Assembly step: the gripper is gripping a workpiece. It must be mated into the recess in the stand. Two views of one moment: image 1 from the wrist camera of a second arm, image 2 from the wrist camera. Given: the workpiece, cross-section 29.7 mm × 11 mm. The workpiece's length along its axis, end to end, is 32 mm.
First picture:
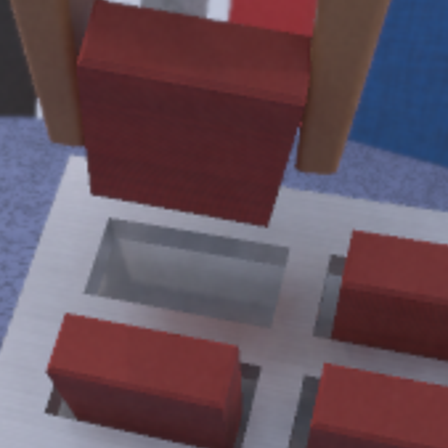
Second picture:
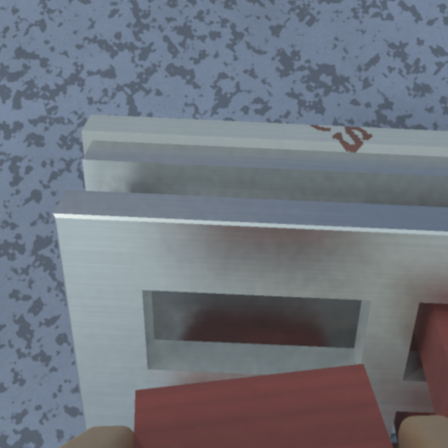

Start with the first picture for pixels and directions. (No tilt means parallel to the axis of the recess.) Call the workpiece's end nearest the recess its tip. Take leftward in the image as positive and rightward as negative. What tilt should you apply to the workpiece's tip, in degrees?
-8°

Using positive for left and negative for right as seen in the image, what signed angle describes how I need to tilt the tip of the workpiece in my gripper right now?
-8°

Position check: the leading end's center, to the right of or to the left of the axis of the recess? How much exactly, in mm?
2.1 mm right

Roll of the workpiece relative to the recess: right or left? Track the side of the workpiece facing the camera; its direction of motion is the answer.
Right

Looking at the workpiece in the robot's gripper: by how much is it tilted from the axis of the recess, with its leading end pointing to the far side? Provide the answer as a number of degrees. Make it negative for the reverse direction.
5

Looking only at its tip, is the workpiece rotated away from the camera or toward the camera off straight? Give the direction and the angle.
Away from the camera, 5°

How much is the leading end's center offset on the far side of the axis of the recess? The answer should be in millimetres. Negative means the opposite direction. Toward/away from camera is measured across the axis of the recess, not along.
5.1
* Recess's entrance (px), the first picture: [186, 270]
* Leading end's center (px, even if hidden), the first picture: [184, 185]
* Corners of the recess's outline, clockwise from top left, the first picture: [108, 217], [290, 247], [270, 328], [83, 293]
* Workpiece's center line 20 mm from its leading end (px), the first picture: [192, 108]
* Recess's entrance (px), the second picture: [254, 336]
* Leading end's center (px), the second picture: [252, 401]
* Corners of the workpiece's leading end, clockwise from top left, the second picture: [142, 389], [356, 364], [352, 411], [150, 436]
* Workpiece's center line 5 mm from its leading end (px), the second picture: [256, 431]
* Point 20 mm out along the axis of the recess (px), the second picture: [250, 434]
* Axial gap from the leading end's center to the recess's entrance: 19.0 mm
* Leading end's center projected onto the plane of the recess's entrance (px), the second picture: [256, 310]
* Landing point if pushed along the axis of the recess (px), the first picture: [193, 245]

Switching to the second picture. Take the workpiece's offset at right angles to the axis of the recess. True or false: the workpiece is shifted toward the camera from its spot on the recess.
True

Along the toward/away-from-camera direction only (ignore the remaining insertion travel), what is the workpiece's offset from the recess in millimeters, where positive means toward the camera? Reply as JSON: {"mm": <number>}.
{"mm": 5.5}
